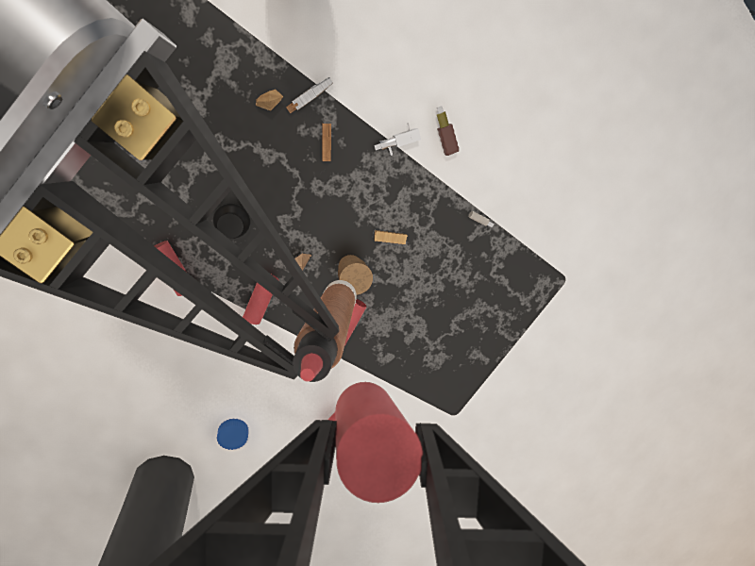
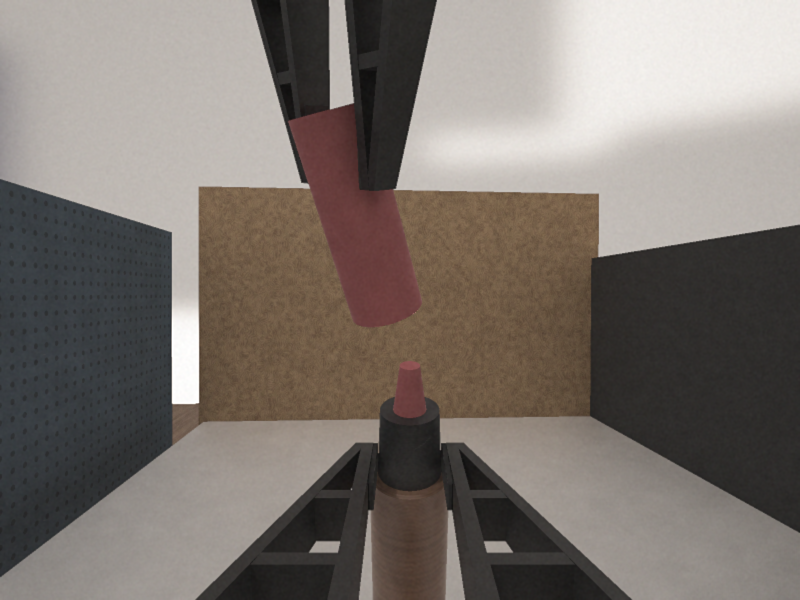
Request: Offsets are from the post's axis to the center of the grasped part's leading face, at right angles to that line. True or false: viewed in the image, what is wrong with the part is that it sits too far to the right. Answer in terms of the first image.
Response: True
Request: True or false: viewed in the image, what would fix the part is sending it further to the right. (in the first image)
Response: False
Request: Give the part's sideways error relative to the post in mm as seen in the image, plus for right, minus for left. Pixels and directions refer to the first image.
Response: +20 mm
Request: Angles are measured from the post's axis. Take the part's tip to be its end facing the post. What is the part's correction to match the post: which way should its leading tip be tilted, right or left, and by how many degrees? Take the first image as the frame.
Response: Right, 2 degrees
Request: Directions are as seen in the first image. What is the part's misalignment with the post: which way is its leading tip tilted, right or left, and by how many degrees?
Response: Left, 2 degrees
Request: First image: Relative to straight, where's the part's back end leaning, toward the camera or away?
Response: It's leaning toward the camera.
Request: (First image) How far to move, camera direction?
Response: 5 mm toward the camera.
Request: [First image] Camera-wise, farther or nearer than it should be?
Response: Farther
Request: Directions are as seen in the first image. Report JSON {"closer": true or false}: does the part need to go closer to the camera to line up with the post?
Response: {"closer": true}
